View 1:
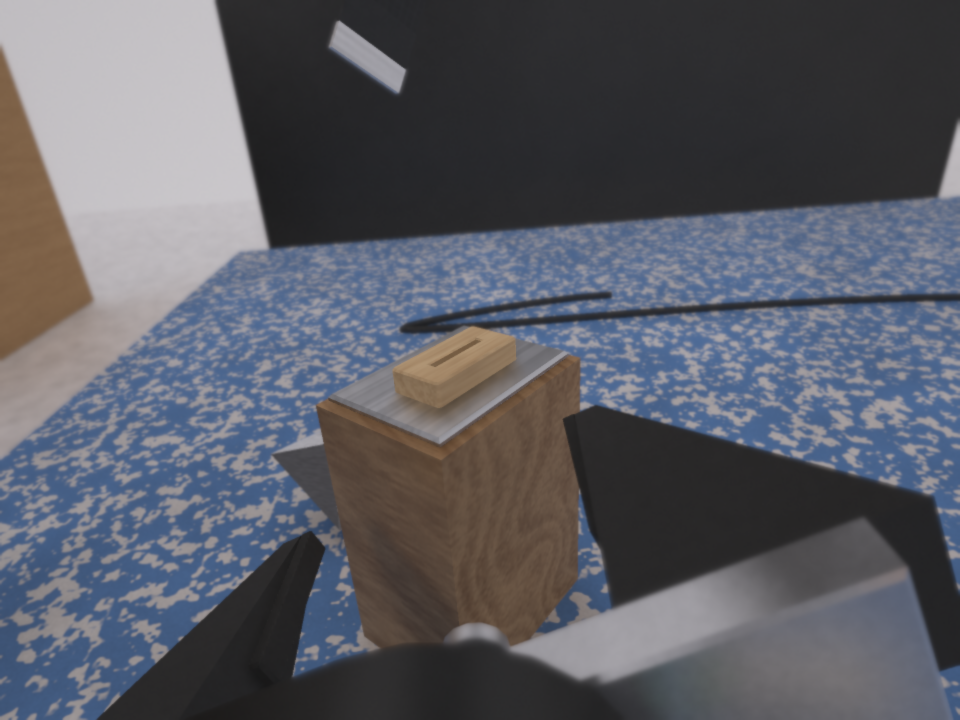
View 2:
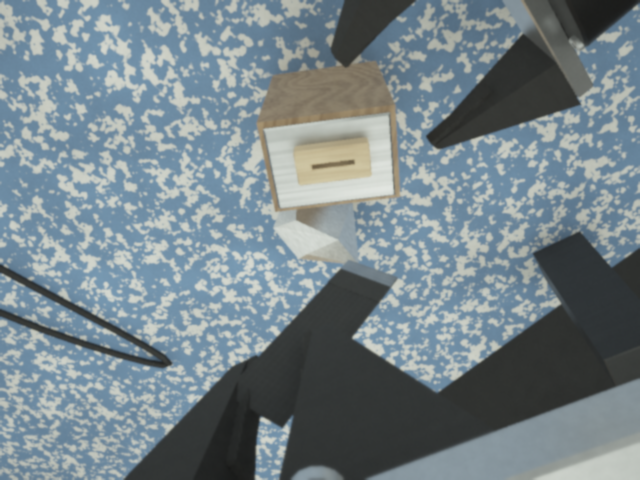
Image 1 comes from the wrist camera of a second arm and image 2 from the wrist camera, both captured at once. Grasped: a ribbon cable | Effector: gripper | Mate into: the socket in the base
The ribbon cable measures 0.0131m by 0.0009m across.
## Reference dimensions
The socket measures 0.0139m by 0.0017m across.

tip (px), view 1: (365, 71)
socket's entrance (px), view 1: (456, 351)
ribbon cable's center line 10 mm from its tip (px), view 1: (383, 10)
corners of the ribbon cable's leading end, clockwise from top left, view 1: (328, 47), (331, 46), (399, 93), (395, 93)
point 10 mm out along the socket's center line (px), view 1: (452, 303)
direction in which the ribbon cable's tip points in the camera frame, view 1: [-0.29, 0.96, 0.00]
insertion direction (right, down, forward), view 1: [0.06, 0.90, 0.43]
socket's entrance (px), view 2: (333, 164)
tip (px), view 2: (372, 269)
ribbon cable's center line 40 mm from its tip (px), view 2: (273, 385)
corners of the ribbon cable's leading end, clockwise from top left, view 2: (348, 259), (397, 276), (397, 279), (348, 262)
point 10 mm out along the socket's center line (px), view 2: (333, 178)
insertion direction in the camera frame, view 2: [0.00, -0.53, 0.85]
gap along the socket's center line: 49.7 mm
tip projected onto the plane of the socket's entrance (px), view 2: (358, 181)
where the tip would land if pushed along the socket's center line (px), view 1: (403, 358)
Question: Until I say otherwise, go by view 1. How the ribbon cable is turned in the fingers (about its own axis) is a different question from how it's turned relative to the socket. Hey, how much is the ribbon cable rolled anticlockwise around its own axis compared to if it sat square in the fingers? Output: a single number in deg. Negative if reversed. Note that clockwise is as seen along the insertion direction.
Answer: -32
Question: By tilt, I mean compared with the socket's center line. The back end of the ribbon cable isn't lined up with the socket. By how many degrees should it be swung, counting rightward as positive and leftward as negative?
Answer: -23°
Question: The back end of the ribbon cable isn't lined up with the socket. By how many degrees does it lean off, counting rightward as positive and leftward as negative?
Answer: +23°
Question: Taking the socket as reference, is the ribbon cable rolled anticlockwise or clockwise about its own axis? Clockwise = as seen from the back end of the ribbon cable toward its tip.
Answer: clockwise
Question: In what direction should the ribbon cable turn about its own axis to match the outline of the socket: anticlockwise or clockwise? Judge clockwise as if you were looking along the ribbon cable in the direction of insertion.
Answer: anticlockwise
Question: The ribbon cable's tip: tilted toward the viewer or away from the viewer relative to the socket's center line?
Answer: toward
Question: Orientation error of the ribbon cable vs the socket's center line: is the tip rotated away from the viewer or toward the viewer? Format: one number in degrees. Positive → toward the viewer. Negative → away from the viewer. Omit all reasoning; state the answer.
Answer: 23
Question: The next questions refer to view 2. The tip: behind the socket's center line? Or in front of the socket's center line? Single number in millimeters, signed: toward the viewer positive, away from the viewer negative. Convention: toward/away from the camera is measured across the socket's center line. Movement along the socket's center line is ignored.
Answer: -6.9
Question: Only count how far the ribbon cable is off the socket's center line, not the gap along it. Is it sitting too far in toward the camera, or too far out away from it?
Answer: Too far out away from it
